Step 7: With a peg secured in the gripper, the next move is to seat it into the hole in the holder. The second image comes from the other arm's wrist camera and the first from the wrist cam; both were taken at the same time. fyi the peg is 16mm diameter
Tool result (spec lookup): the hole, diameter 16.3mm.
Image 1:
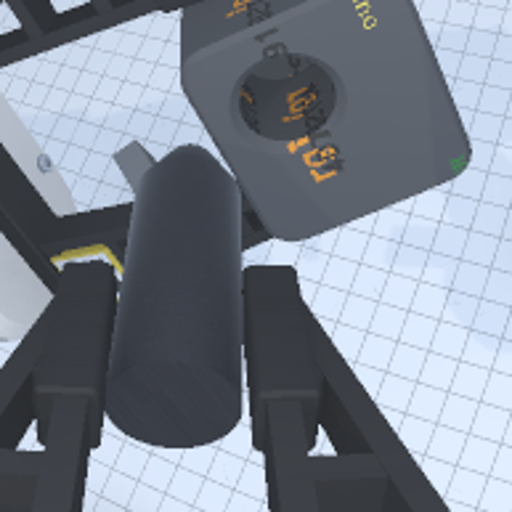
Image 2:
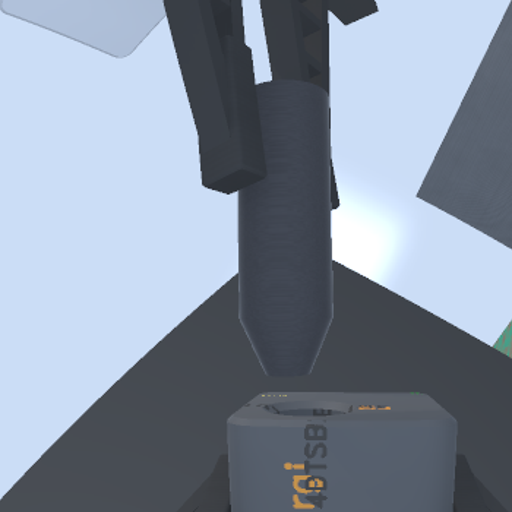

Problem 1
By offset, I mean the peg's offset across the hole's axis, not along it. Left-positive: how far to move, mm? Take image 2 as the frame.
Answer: -4 mm

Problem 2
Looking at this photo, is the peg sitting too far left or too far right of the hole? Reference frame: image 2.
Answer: It's sitting too far left.

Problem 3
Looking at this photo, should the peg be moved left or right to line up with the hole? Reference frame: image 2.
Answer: It should be moved right.

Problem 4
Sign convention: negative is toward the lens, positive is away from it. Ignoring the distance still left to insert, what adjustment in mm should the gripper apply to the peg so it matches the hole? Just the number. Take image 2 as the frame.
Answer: 16

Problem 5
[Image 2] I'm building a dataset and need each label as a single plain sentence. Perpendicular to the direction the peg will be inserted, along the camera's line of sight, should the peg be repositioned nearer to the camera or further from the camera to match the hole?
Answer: It should be repositioned further from the camera.

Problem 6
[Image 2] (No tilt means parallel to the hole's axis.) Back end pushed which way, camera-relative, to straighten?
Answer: Away from the camera.

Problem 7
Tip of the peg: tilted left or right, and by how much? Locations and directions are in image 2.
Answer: Right by 2°

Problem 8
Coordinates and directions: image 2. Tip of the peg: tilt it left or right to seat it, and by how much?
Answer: Left by 2°

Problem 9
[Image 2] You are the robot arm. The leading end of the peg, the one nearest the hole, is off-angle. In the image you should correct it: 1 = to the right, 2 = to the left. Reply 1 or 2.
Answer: 2
